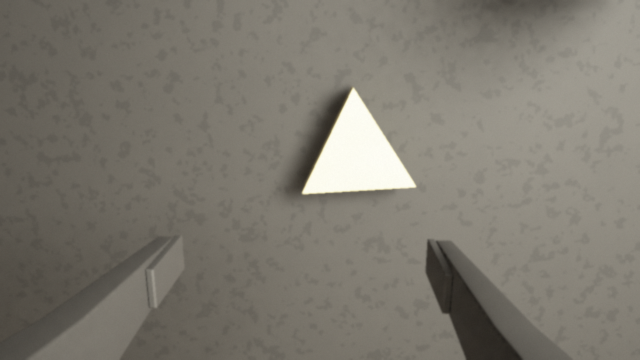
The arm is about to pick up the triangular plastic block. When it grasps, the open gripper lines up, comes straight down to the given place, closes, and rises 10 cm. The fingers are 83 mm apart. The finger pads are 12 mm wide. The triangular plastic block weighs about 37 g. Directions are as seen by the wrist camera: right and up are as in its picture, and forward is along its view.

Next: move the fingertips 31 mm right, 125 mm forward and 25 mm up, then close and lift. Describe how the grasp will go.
It's held firmly, and lifts cleanly.

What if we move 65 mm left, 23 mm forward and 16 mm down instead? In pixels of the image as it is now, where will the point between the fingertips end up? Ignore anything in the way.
[138, 286]

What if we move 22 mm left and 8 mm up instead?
[239, 230]

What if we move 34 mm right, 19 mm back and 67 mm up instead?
[413, 42]

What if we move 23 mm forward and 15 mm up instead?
[305, 205]
